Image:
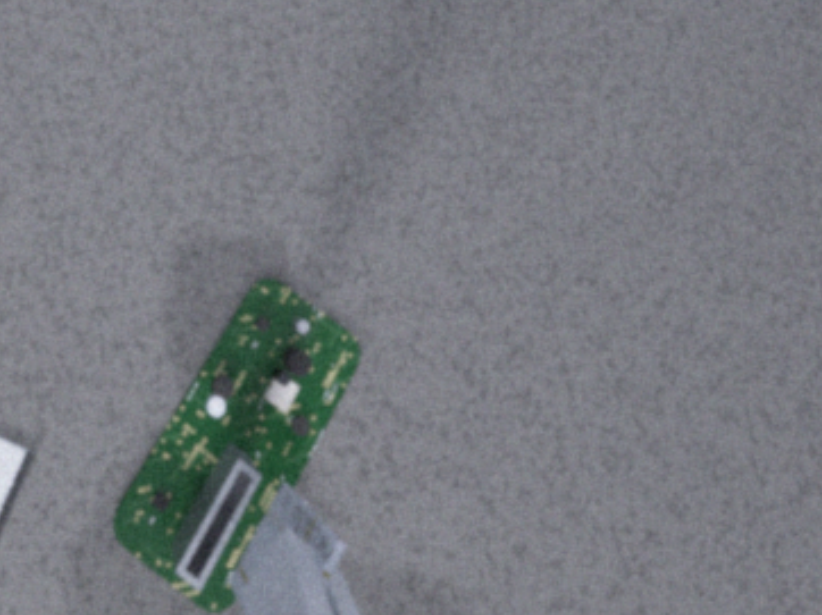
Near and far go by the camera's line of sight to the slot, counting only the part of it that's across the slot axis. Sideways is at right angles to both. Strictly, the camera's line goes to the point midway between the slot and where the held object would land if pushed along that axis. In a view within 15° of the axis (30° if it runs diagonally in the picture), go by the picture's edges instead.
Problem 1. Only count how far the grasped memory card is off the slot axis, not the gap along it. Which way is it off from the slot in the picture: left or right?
Right
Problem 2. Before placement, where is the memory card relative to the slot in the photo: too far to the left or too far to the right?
It's too far to the right.
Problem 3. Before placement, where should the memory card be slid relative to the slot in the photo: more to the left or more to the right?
It should be slid more to the left.
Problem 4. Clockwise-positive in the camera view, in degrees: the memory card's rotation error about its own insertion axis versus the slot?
2°
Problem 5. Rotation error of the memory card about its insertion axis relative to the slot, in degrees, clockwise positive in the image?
+2
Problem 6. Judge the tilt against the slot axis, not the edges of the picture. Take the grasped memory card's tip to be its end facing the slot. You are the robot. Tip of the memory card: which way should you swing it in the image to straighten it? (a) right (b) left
a
